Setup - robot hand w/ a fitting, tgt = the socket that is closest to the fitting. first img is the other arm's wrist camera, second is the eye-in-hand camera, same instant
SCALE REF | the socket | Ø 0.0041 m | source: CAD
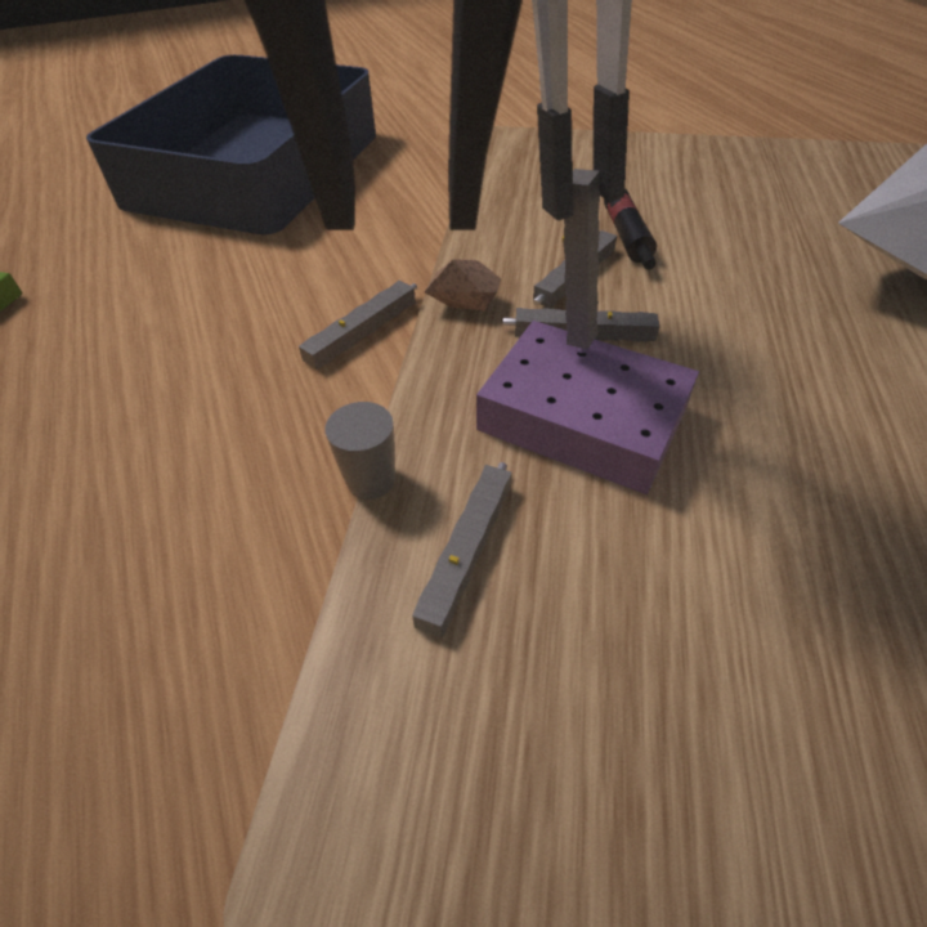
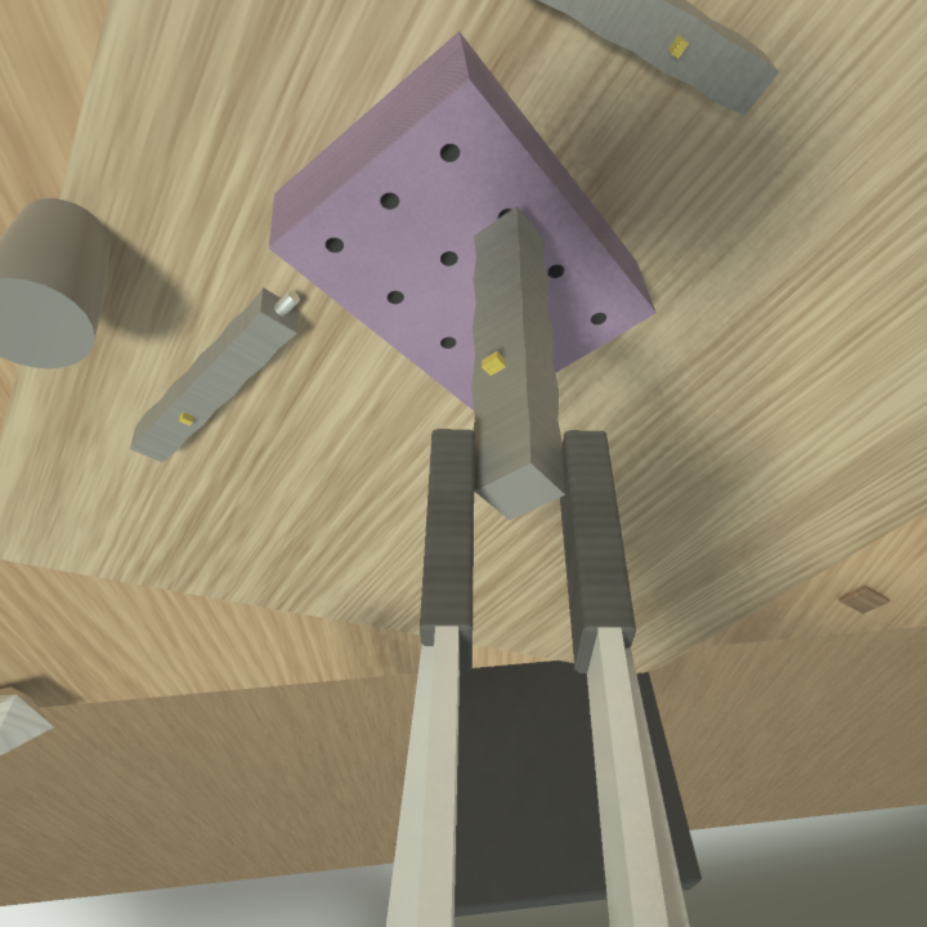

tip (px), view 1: [582, 350]
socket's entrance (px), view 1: [581, 353]
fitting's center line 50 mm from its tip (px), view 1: [581, 249]
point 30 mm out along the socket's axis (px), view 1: [590, 297]
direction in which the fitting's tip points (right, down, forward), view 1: [0.15, 0.65, 0.75]
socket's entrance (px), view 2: [507, 216]
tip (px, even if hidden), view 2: [508, 222]
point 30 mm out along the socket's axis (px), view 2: [526, 303]
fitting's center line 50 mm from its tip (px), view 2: [514, 371]
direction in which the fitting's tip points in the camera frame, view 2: [0.01, -0.74, 0.67]
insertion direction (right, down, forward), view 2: [-0.10, -0.77, 0.62]
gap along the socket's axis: 2.1 mm
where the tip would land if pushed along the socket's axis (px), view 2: [507, 216]
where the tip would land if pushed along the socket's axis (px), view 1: [581, 353]
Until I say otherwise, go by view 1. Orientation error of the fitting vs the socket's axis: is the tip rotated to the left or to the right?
right
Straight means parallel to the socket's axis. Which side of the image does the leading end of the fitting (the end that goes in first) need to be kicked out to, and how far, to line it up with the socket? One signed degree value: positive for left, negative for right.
7°
